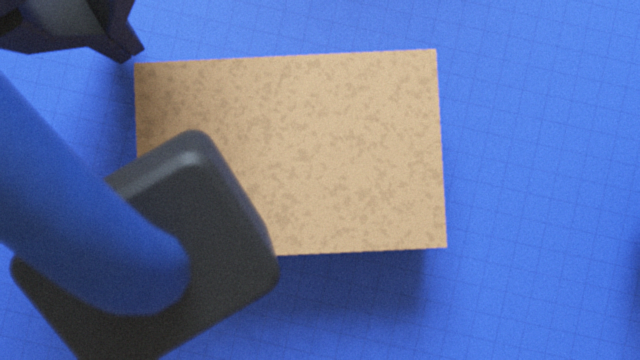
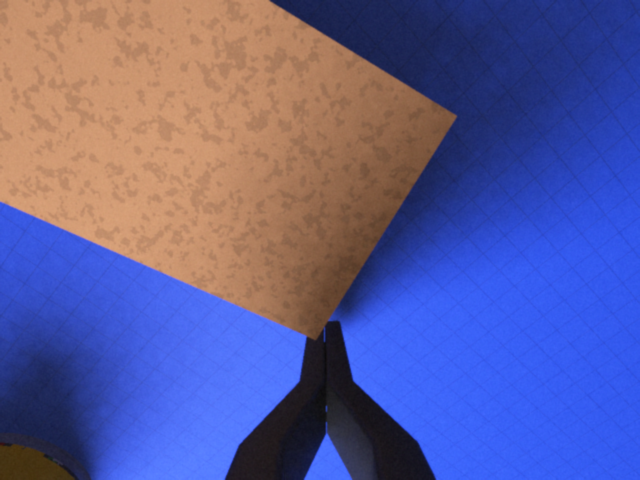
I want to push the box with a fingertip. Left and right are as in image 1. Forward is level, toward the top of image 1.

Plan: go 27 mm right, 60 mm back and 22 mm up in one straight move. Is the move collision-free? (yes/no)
no
